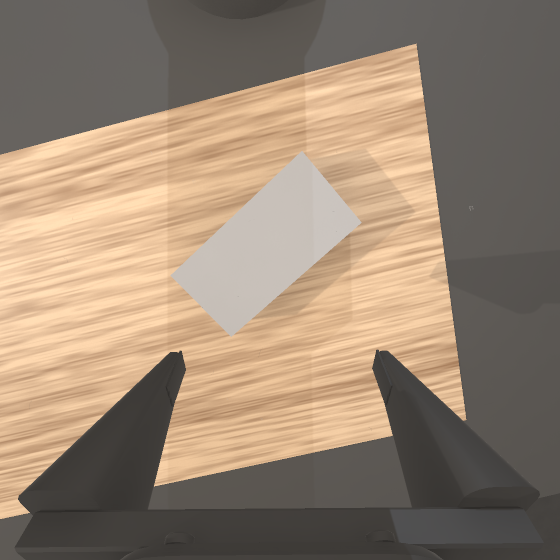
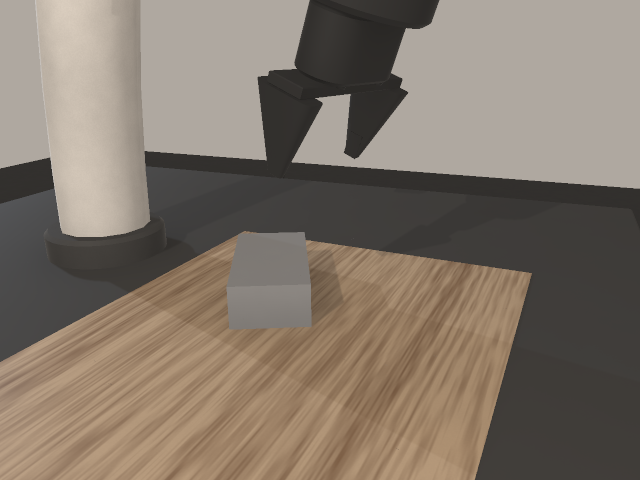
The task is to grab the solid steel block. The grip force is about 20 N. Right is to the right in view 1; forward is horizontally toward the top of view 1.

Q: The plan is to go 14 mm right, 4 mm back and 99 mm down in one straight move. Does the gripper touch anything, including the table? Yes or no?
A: Yes
